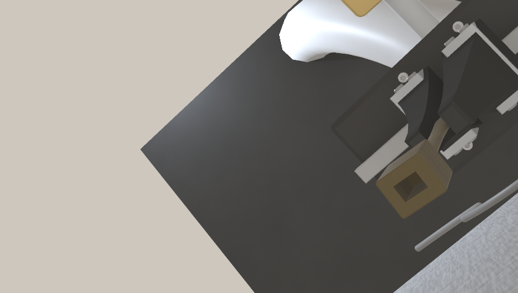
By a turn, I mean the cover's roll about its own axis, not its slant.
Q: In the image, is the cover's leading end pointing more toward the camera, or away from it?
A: Toward

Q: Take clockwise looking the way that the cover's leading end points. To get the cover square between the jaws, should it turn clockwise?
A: Yes

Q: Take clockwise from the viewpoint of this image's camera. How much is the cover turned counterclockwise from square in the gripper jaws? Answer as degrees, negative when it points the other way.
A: -5
